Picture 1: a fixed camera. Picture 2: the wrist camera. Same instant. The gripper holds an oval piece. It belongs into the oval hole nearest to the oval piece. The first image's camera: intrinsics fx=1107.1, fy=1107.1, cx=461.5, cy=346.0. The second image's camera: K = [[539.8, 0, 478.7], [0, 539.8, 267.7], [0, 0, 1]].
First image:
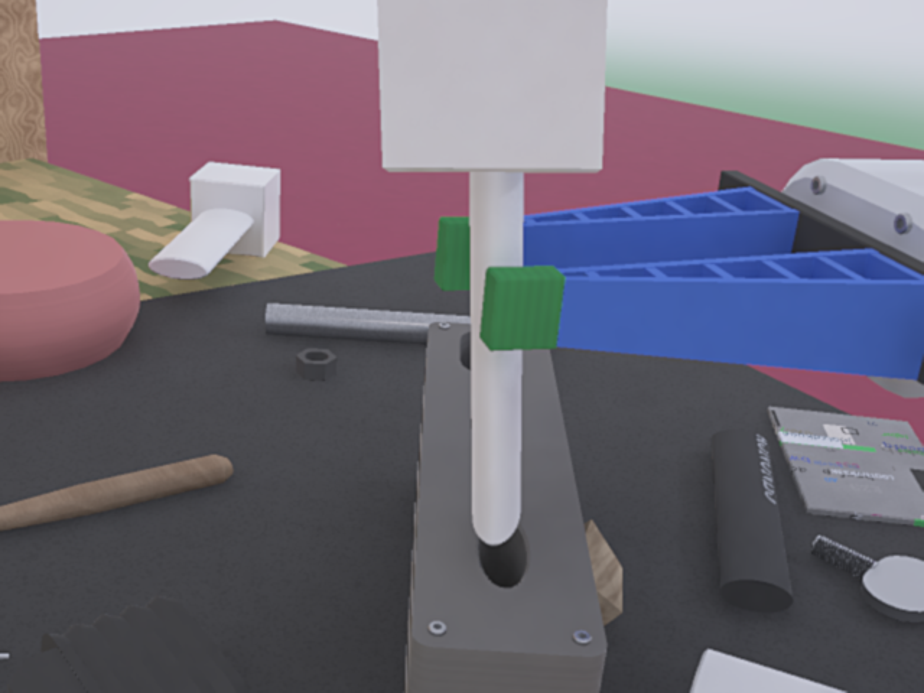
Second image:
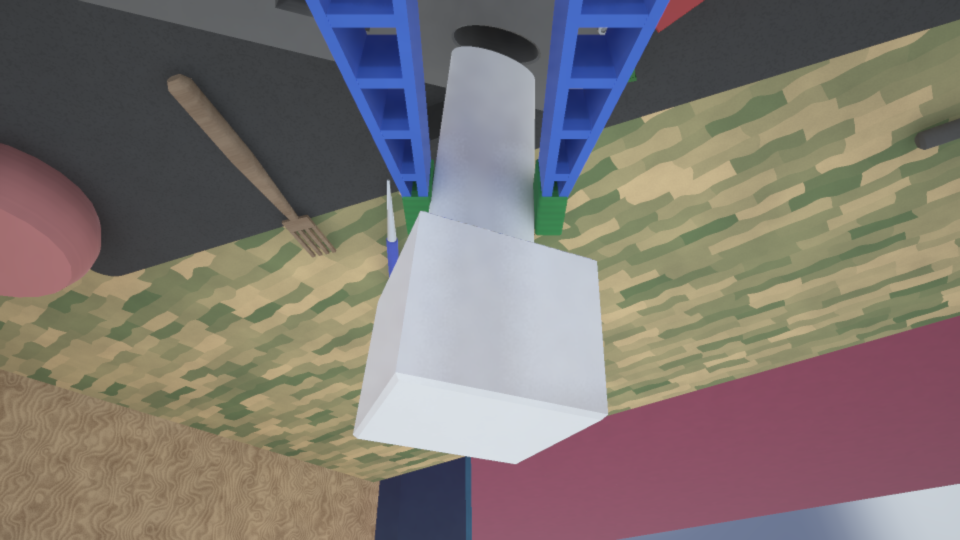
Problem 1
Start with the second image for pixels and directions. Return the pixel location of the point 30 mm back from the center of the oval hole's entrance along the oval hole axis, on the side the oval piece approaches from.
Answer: (500, 96)

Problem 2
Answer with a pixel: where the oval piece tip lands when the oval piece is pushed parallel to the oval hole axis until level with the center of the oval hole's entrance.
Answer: (493, 51)

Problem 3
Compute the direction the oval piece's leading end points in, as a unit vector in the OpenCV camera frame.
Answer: [0.06, -0.83, 0.55]

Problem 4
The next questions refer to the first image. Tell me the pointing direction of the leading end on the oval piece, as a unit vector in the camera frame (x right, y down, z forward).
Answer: [0.01, 0.94, 0.35]

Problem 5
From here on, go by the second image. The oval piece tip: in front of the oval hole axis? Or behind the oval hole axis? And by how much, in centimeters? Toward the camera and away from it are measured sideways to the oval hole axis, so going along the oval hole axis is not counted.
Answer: behind, 0.2 cm

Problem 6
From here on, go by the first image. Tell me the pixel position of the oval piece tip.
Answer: (496, 514)

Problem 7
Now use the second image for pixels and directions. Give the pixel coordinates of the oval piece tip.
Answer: (494, 65)

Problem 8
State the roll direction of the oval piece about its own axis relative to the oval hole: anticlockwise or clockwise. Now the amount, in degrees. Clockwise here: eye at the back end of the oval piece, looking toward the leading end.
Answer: clockwise, 5 deg

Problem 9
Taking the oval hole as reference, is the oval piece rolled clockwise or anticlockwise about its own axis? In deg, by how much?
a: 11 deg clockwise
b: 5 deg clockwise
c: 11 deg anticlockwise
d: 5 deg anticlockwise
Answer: b

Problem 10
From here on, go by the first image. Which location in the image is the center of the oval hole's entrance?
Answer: (502, 548)

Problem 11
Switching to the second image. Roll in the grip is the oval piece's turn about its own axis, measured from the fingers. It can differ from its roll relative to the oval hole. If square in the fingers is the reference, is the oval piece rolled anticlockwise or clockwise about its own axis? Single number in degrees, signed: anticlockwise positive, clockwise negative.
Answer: -21

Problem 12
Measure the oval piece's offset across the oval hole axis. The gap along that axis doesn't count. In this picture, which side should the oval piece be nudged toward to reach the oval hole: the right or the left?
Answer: It should be nudged toward the right.

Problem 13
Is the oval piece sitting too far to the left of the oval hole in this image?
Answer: Yes

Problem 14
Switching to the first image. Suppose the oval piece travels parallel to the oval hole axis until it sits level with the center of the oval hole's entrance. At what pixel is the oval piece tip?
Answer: (493, 546)

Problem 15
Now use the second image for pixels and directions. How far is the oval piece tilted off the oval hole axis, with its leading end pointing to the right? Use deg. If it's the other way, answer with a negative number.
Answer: +5

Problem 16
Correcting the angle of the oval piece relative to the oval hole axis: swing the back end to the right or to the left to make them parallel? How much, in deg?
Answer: right, 5 deg

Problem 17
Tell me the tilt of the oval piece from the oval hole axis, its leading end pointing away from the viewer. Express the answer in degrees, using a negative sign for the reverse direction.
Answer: -4

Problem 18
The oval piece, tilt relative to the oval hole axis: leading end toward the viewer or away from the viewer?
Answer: toward

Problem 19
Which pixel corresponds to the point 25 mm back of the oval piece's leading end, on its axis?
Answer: (490, 114)

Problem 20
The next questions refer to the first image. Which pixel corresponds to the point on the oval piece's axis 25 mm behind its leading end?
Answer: (496, 419)

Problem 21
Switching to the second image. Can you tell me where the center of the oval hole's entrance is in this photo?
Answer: (496, 45)

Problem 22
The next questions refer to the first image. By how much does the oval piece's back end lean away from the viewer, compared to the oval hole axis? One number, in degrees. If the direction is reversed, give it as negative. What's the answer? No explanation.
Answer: +3
